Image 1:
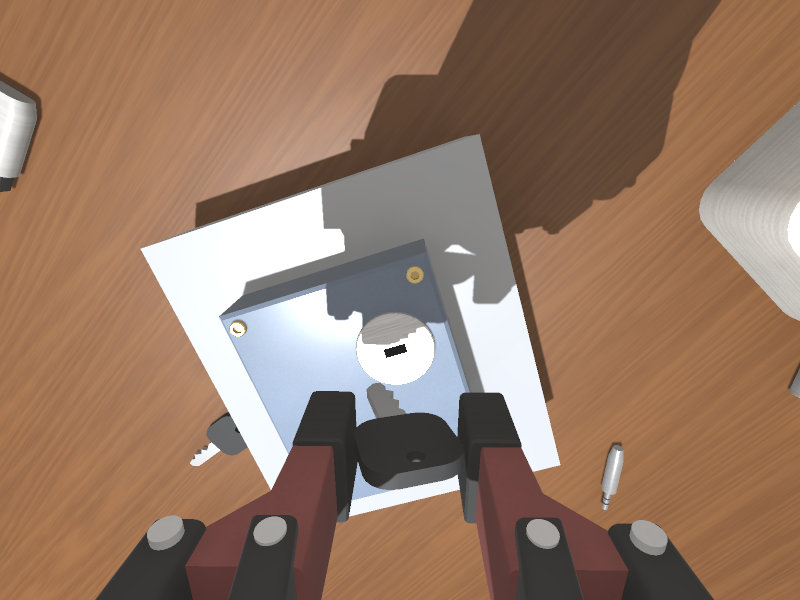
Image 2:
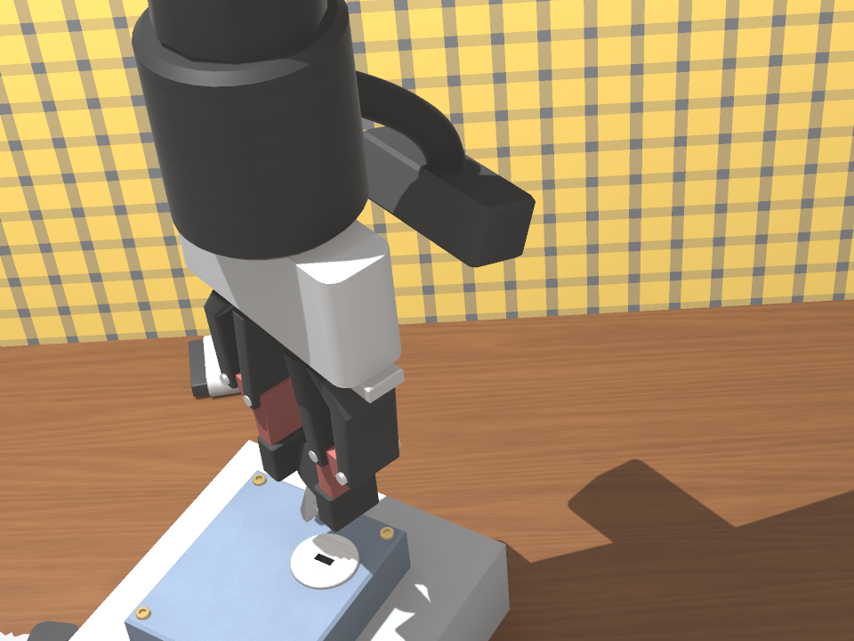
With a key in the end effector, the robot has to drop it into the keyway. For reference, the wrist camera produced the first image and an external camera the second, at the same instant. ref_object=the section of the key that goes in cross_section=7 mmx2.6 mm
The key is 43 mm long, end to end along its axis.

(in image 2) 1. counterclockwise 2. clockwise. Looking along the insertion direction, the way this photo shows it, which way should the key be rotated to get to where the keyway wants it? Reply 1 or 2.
1
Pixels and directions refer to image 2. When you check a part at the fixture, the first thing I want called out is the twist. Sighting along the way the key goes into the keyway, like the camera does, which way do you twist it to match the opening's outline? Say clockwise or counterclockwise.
counterclockwise
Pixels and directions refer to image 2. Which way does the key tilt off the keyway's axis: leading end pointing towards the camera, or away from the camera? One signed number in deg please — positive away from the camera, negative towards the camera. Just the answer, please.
11
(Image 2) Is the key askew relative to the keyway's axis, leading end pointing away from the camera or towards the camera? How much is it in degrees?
11° away
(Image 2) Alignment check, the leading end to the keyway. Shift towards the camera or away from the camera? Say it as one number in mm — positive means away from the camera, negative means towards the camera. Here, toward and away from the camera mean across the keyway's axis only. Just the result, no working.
-4
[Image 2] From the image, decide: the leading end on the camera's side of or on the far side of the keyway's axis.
far side
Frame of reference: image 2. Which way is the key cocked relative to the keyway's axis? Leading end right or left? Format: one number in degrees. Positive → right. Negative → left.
-14
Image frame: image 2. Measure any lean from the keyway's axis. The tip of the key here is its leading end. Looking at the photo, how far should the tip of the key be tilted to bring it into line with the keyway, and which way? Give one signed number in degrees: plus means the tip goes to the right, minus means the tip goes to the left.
14°
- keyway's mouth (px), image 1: (395, 350)
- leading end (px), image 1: (376, 387)
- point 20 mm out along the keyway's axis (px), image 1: (393, 381)
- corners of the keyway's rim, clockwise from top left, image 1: (383, 349), (404, 343), (407, 351), (386, 358)
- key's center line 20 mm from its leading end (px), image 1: (393, 420)
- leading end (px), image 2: (307, 519)
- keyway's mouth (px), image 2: (324, 559)
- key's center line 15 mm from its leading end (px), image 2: (312, 497)
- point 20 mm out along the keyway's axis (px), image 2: (318, 525)
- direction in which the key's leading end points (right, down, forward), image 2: [-0.20, 0.63, 0.75]
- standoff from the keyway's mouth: 21 mm
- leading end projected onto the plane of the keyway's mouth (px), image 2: (313, 554)
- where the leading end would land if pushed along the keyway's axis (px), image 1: (381, 354)
